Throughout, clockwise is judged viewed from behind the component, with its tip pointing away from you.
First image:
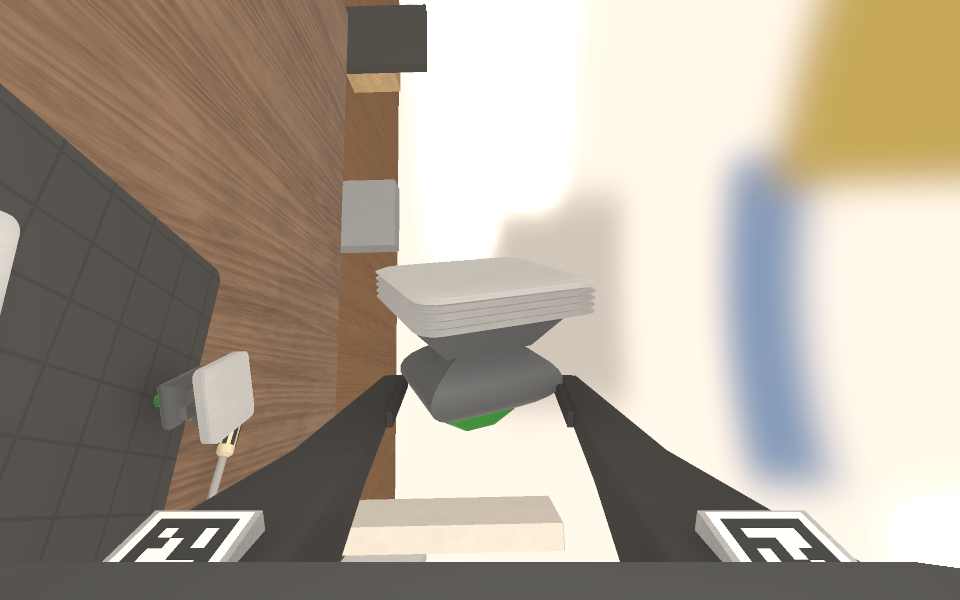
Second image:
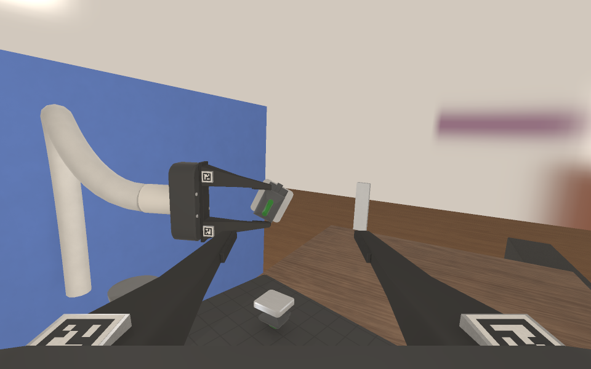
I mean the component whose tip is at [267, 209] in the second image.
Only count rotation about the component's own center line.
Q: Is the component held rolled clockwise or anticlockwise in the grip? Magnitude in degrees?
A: 25 deg anticlockwise
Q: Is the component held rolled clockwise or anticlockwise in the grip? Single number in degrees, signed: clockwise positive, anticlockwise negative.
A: -25
